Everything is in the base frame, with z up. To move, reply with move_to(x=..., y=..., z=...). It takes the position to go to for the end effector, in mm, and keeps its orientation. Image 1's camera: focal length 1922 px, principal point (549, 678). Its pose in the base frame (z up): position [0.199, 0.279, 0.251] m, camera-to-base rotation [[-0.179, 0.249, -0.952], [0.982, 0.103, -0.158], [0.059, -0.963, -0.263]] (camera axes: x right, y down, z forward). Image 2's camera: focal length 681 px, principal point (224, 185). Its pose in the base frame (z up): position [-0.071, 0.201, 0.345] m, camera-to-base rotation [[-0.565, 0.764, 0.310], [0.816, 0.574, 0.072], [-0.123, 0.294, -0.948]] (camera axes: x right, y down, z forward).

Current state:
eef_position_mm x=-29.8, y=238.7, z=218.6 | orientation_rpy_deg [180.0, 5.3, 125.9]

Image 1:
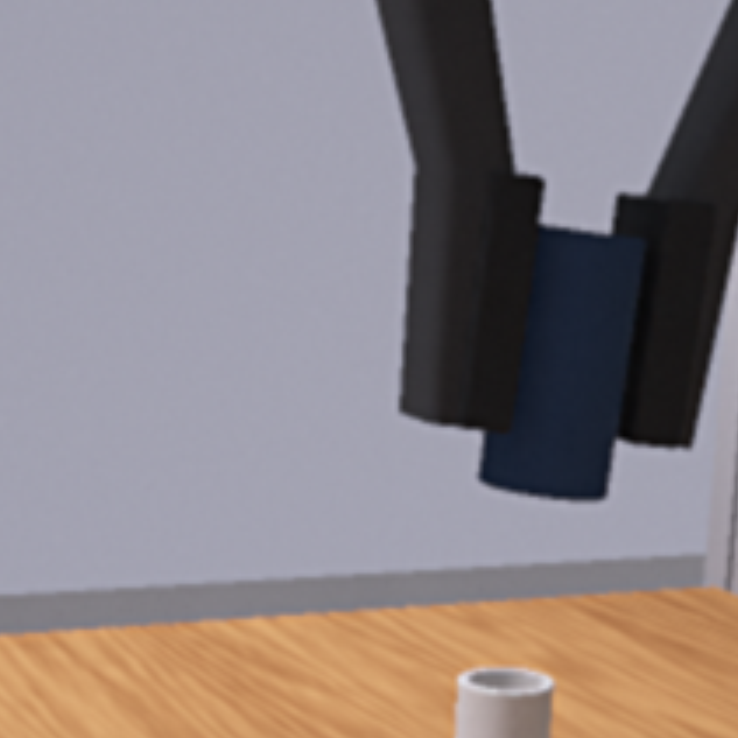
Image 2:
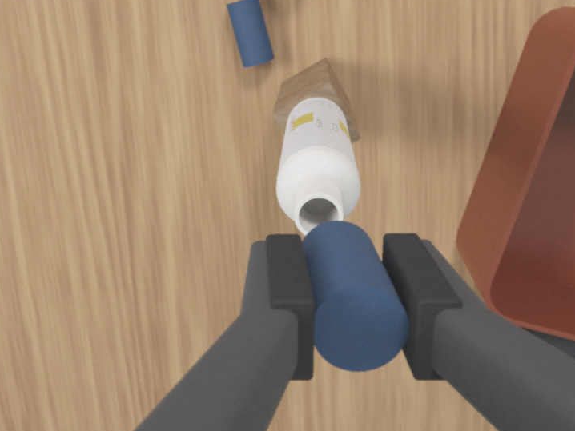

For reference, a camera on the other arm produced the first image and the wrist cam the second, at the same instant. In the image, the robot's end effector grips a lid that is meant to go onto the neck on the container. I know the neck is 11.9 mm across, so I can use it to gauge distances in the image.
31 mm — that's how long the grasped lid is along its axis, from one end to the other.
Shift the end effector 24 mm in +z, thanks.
move_to(x=-29.8, y=238.7, z=242.6)
